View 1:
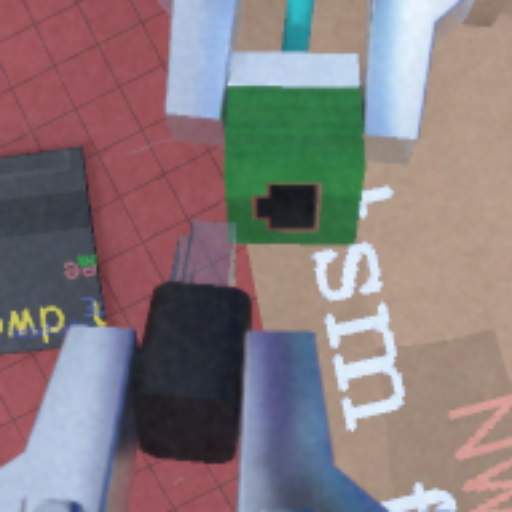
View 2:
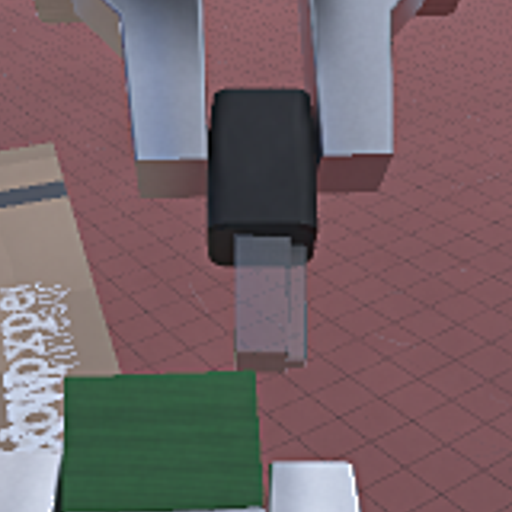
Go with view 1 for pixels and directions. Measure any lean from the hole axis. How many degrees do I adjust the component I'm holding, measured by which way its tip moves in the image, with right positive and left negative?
-3.6°
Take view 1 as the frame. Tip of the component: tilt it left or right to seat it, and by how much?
Left by 3.6°
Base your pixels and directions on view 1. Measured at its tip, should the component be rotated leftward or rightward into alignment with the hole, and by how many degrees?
Leftward, 3.6°
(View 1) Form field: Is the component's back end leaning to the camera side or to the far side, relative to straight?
The back end leans 13.9° to the camera side.
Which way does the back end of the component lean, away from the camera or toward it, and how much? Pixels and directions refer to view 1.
Toward the camera, 13.9 degrees.
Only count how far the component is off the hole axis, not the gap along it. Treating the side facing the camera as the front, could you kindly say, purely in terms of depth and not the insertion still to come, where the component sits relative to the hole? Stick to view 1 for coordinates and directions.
Behind it
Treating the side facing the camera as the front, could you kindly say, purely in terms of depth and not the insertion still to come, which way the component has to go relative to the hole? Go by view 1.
Toward the front
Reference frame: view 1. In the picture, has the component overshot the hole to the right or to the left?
It has overshot to the left.
